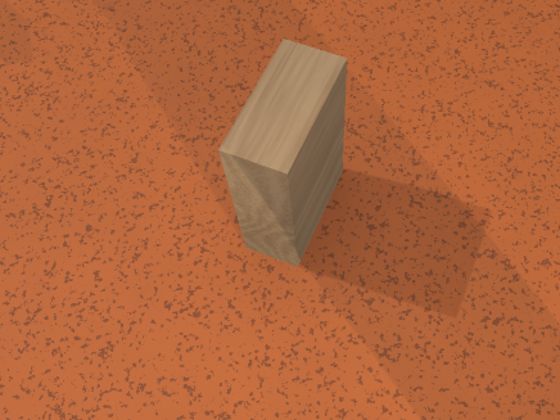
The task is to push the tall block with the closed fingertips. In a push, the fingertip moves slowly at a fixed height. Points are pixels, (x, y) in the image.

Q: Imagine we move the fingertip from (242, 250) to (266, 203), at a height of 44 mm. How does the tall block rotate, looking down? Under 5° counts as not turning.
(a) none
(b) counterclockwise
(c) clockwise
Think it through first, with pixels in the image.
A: In the image, it goes mostly up.
The center of mass is at (291, 162). Projected to the push's height, it's at (290, 158).
The push's line passes through the center of mass.
Pushing up, through the center of mass, slides it with almost no turn.
Answer: a
